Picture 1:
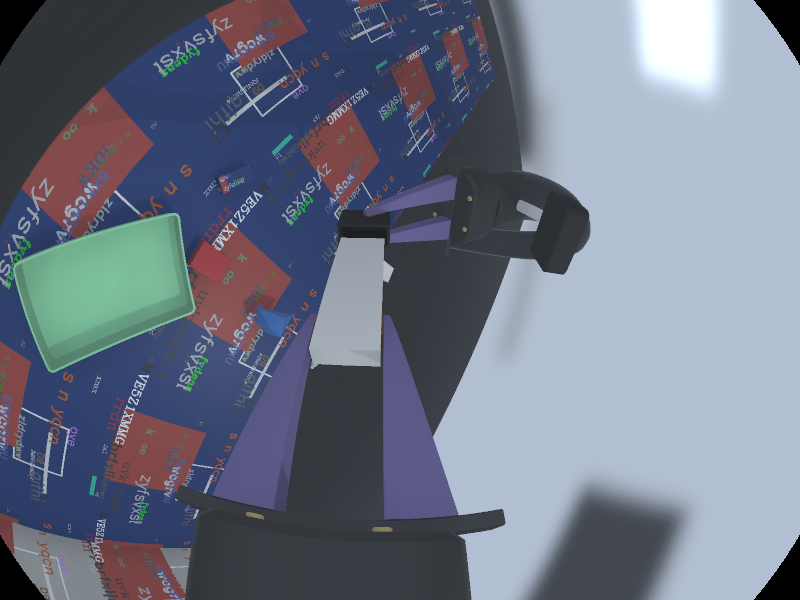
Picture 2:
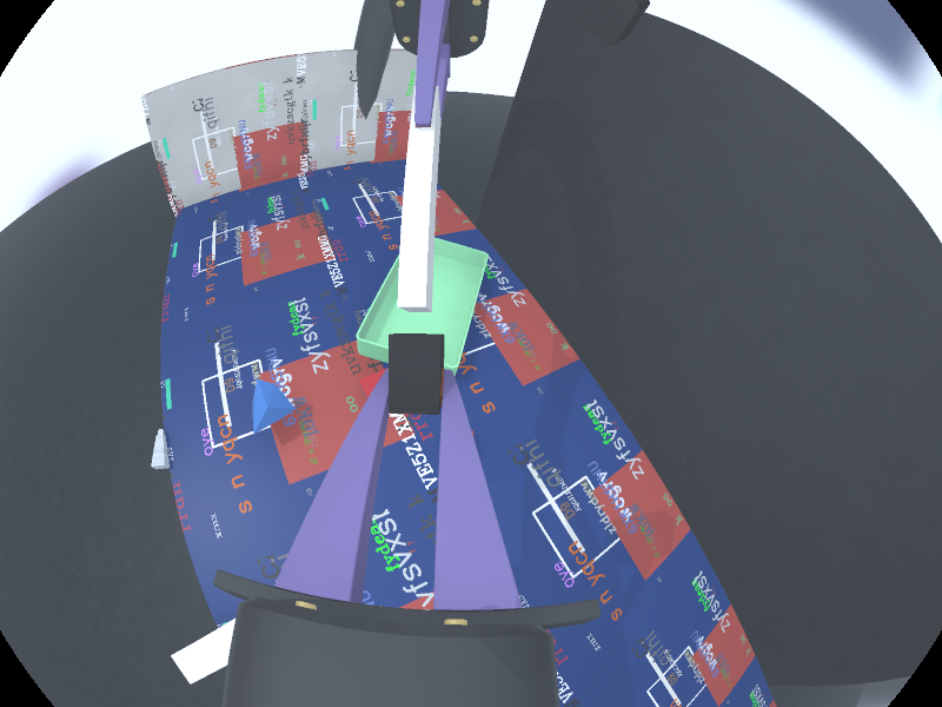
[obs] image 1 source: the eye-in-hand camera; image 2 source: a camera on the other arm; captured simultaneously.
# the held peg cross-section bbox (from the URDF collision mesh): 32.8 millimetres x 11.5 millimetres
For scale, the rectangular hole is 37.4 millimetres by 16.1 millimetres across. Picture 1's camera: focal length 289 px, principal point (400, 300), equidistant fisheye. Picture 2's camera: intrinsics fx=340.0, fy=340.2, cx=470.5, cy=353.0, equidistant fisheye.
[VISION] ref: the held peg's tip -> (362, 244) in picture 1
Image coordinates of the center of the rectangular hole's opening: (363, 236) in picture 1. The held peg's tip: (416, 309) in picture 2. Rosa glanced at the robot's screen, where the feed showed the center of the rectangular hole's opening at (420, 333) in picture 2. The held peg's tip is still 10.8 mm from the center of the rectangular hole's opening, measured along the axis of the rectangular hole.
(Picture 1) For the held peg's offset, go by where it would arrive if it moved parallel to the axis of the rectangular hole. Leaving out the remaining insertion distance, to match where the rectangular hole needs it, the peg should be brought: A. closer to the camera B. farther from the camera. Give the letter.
A

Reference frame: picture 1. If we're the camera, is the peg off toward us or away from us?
away from us

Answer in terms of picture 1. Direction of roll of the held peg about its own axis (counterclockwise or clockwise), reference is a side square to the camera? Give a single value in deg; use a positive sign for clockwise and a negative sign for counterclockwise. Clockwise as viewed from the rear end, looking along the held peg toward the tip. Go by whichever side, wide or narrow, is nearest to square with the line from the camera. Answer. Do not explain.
-10
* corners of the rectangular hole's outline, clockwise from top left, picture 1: (339, 226), (387, 227), (387, 245), (340, 244)
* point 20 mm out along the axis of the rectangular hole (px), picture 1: (361, 248)
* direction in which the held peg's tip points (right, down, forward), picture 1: [-0.03, -0.63, 0.78]
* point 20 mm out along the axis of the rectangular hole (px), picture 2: (421, 289)
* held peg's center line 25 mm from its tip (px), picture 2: (418, 255)
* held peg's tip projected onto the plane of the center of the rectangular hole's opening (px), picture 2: (416, 333)
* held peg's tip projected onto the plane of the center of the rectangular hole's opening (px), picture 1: (363, 238)
